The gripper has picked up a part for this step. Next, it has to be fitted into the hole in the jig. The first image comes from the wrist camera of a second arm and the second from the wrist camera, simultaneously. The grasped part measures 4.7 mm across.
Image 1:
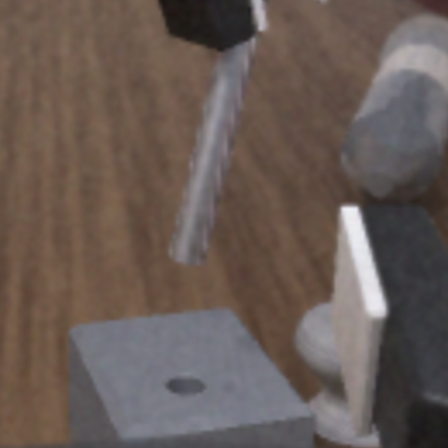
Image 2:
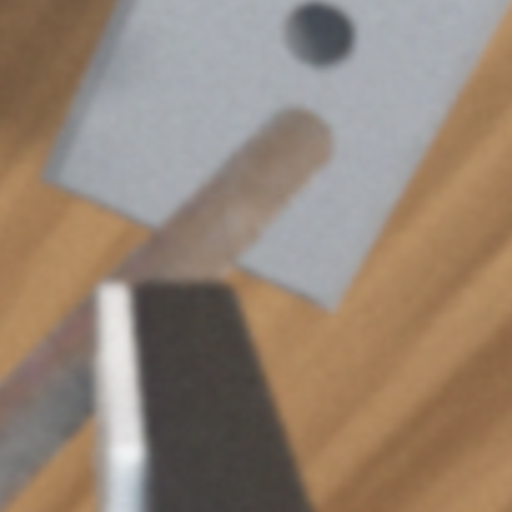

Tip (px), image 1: (186, 259)
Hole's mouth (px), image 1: (185, 383)
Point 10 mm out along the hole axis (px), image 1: (187, 313)
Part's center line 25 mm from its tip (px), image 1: (233, 64)
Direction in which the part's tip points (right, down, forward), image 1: [-0.23, 0.97, 0.13]
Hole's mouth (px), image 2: (316, 37)
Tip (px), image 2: (299, 140)
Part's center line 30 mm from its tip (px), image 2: (69, 375)
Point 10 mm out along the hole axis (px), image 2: (298, 97)
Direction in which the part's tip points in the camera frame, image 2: [0.51, -0.42, 0.75]
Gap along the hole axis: 18.1 mm
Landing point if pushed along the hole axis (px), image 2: (333, 25)
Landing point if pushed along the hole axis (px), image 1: (183, 389)

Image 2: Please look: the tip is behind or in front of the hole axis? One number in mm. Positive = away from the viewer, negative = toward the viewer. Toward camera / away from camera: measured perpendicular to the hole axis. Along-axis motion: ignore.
-1.2

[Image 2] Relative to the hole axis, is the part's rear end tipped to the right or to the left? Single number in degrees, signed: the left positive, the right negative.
15

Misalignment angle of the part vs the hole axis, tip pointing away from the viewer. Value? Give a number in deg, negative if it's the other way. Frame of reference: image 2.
-3

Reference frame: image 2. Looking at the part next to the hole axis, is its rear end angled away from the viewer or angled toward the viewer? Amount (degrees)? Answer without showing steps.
Away, 3°
